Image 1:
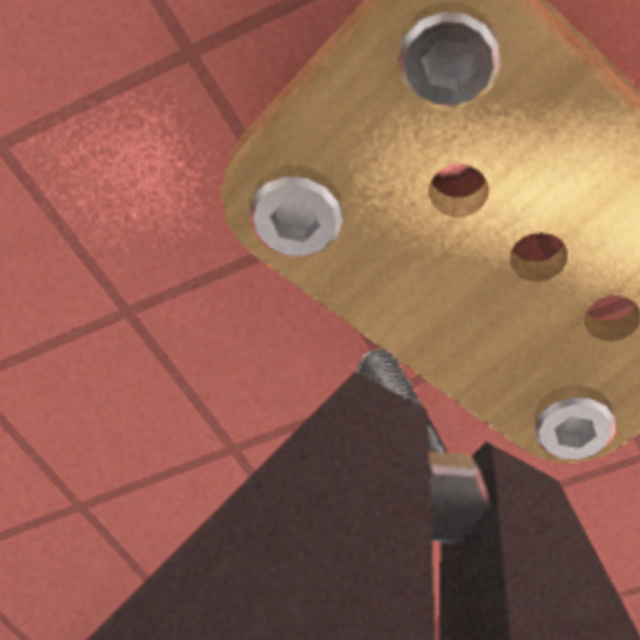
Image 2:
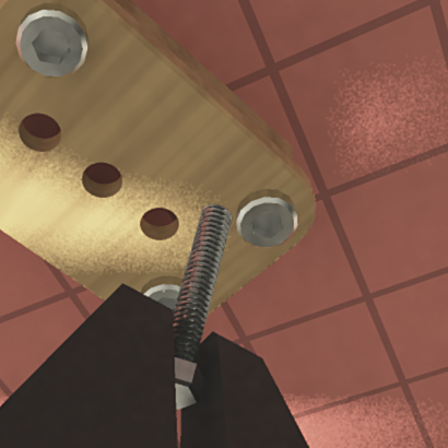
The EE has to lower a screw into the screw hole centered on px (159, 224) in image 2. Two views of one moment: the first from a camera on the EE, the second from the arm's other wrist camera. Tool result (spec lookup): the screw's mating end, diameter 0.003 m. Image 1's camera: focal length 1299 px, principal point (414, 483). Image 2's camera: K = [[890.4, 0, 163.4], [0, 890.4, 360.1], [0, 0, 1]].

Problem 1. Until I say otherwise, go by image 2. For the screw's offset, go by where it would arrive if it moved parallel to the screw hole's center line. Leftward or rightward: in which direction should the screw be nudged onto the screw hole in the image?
Leftward

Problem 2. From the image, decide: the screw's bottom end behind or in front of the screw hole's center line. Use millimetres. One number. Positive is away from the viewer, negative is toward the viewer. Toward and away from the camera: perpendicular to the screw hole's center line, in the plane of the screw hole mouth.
-7.7

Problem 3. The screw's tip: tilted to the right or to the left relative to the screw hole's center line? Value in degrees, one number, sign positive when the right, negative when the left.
13

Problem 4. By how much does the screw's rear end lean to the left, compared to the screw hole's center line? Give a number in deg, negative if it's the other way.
13

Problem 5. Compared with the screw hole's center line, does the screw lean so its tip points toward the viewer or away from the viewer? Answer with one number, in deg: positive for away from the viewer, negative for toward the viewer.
-14

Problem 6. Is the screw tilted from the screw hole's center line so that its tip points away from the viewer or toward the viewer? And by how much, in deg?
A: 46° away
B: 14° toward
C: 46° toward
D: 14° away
B
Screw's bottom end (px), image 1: (378, 367)
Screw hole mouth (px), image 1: (458, 191)
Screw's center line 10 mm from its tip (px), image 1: (409, 431)
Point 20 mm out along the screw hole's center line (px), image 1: (465, 370)
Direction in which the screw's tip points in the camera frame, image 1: [-0.22, -0.46, 0.86]
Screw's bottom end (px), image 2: (216, 214)
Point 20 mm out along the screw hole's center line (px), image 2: (157, 350)
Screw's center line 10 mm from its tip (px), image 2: (194, 299)
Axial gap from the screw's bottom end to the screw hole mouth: 9.8 mm
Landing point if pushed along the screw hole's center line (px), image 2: (213, 159)
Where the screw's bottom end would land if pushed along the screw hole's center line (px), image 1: (381, 285)

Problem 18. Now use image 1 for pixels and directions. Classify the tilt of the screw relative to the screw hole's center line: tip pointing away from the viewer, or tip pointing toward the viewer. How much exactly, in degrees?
15° away

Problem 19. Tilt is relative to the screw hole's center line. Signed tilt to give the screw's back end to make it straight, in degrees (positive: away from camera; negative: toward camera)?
+15°
